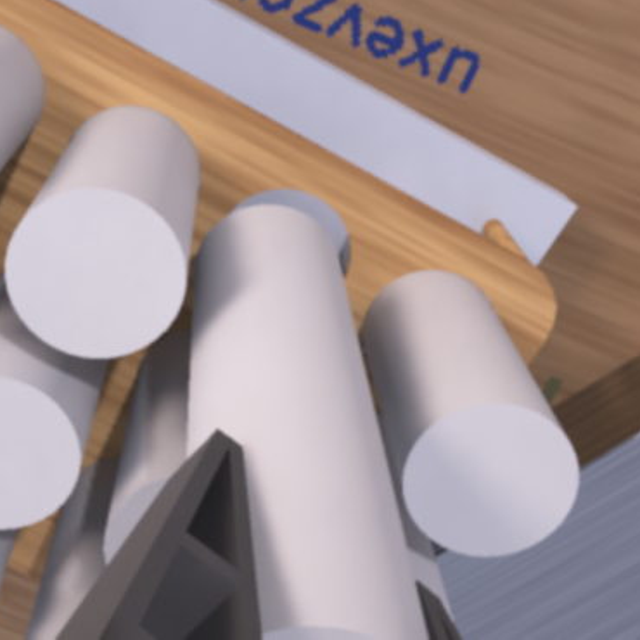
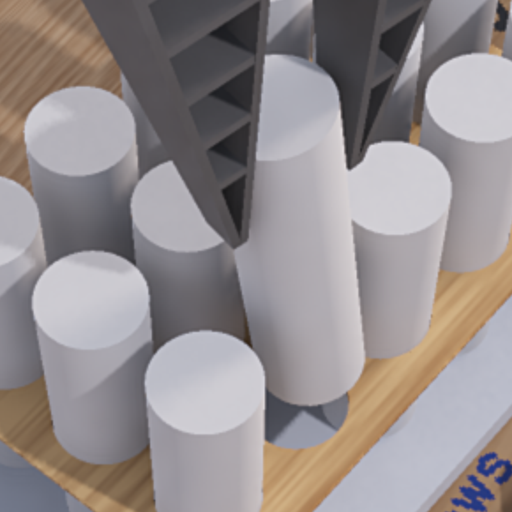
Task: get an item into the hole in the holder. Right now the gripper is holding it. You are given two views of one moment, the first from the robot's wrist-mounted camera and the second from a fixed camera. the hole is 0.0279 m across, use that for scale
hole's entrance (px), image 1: (282, 254)
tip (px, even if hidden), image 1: (266, 268)
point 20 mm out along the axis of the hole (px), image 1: (287, 291)
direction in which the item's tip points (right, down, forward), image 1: [0.02, -0.38, 0.92]
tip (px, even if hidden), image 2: (310, 360)
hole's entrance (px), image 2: (295, 401)
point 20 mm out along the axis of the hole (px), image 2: (297, 362)
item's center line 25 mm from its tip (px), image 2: (302, 307)
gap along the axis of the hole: 15.5 mm
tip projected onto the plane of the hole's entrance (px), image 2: (308, 391)
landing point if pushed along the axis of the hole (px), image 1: (264, 241)
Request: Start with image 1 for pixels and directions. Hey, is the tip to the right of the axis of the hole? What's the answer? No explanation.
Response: no
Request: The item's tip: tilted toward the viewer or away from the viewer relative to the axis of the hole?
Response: toward
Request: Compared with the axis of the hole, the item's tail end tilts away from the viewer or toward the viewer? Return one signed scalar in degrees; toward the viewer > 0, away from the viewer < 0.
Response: -6
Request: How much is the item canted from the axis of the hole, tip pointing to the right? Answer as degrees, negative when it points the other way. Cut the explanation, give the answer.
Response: -1
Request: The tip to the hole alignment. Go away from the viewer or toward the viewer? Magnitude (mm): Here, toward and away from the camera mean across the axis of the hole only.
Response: 3.2 mm away
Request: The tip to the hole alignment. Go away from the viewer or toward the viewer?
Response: away
